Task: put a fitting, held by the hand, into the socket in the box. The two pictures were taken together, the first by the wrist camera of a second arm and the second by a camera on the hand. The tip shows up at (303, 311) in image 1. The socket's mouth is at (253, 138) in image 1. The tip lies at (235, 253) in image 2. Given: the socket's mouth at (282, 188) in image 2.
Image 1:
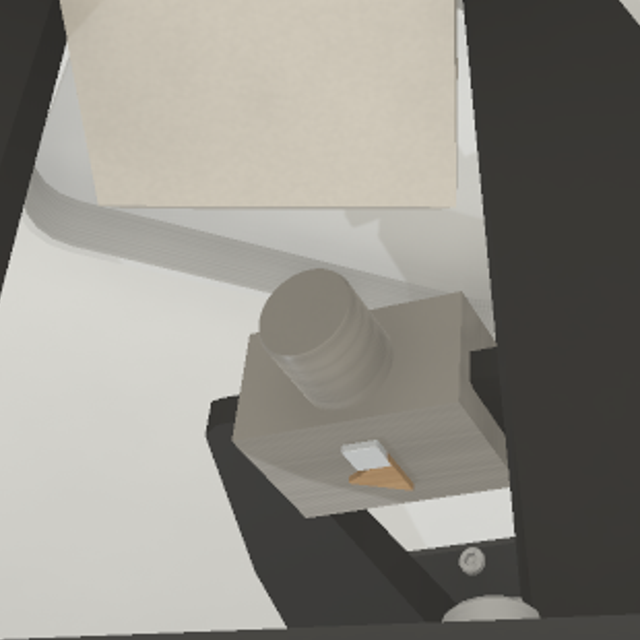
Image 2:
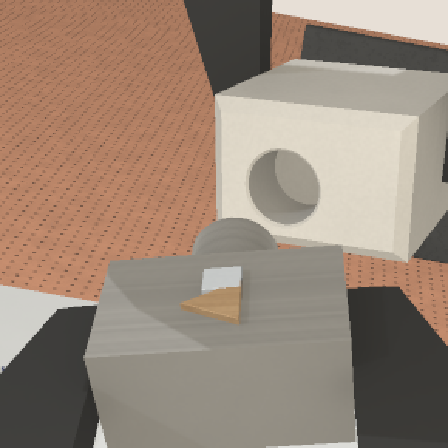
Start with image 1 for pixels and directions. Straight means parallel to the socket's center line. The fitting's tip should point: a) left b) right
b
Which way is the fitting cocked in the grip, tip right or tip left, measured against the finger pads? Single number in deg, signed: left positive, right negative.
0
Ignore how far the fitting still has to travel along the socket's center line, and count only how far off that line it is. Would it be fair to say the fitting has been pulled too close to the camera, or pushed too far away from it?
pushed
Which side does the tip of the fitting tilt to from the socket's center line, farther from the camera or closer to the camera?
Closer
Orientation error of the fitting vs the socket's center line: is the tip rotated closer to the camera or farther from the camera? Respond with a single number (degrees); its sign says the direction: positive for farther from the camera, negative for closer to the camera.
-7
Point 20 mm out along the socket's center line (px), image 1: (267, 265)
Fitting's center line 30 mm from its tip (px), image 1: (394, 424)
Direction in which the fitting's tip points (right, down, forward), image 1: [-0.40, -0.69, -0.60]
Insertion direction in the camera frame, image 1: [-0.04, -0.86, -0.51]
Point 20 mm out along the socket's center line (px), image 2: (239, 221)
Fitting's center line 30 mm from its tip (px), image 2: (227, 369)
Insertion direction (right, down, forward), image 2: [0.34, -0.42, 0.84]
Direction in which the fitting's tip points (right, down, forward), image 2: [-0.02, -0.61, 0.80]
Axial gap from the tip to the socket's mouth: 29.6 mm
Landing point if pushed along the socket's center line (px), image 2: (300, 201)
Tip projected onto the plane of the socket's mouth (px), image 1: (286, 128)
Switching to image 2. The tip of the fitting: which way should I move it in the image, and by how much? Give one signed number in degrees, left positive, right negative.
-21°
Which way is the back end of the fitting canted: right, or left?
It's canted right.
